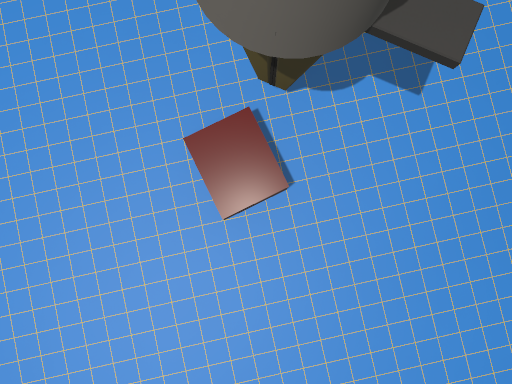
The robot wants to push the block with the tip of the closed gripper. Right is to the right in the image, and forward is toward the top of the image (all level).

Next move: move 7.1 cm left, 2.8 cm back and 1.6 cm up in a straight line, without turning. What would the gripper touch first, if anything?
Nothing
